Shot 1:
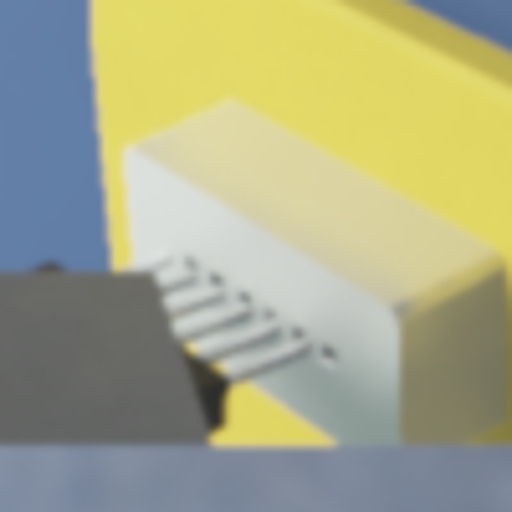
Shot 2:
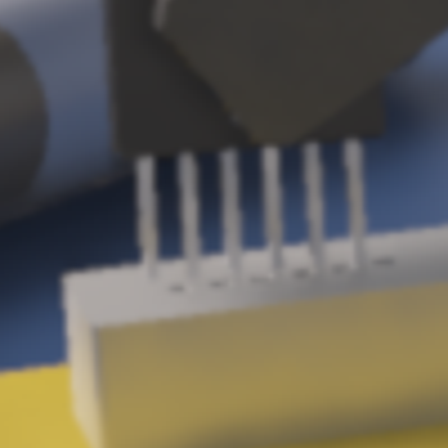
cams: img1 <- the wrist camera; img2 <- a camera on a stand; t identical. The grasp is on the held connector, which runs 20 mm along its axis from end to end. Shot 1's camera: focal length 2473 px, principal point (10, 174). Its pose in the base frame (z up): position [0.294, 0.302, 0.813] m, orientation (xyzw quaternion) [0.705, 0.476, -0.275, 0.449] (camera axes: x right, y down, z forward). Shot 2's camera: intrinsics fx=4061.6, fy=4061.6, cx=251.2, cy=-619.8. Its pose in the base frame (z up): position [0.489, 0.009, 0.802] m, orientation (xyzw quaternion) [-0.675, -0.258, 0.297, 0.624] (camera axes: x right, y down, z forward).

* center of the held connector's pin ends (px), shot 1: (234, 301)
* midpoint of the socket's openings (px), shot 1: (256, 309)
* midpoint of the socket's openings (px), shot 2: (282, 274)
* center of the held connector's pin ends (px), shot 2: (256, 270)
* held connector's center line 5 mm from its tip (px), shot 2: (250, 186)
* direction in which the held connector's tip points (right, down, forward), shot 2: [0.06, 0.99, -0.08]
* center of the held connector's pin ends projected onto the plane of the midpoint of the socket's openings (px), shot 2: (256, 277)
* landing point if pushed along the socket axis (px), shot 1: (240, 298)
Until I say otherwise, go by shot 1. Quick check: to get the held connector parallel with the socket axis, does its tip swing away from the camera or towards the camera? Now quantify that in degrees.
6 degrees towards
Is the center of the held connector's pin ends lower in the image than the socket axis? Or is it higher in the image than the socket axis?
higher
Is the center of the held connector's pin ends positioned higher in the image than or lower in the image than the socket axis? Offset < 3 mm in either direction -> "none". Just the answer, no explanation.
none
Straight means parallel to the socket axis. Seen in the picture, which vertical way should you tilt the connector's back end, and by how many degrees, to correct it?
Down, 4°
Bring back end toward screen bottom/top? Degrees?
Toward screen bottom, 4°
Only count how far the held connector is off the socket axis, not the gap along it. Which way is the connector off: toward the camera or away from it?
Away from the camera, 1 mm.
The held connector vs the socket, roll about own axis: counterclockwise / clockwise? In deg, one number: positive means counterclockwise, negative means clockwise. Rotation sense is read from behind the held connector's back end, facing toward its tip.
0
